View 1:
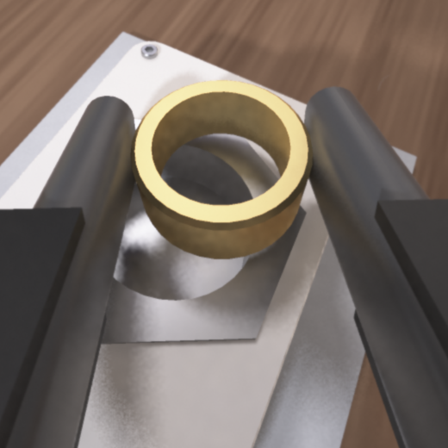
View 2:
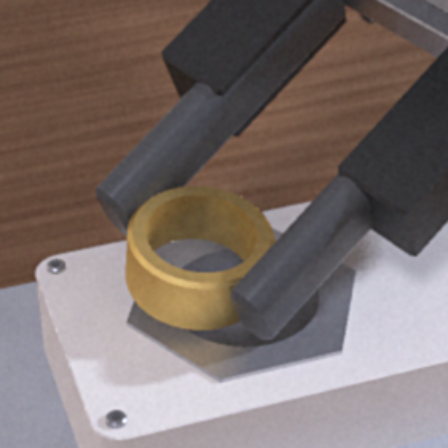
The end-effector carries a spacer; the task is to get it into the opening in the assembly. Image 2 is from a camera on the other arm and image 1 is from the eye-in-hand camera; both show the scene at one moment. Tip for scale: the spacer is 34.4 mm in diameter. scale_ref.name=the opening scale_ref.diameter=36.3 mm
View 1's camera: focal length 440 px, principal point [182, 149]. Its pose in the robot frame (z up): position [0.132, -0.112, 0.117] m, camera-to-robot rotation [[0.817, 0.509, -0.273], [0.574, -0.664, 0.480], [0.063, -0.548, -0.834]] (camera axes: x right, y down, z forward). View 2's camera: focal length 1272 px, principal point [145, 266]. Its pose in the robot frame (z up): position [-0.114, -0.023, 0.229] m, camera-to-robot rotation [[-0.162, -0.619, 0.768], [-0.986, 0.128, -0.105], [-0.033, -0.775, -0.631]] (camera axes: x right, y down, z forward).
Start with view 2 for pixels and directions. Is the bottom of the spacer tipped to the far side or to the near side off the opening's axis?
far side
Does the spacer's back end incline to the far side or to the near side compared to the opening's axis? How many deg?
6° to the near side
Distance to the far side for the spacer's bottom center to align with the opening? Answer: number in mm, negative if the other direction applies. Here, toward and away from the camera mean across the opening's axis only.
-2
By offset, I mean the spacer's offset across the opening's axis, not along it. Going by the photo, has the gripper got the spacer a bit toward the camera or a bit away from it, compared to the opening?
A bit away from the camera, 2 mm.
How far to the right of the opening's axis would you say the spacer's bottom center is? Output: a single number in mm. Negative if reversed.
-11
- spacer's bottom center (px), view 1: [220, 182]
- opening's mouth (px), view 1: [173, 213]
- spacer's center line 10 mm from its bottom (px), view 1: [220, 157]
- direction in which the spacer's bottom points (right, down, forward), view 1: [0.07, 0.56, 0.82]
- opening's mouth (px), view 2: [243, 295]
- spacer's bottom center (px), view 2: [196, 276]
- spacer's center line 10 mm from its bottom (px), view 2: [200, 246]
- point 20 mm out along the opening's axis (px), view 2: [244, 229]
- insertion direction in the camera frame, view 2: [0.03, 0.77, 0.63]
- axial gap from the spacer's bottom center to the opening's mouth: 4 mm
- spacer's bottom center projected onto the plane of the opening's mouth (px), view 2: [196, 289]
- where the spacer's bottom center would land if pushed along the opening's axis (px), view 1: [217, 191]
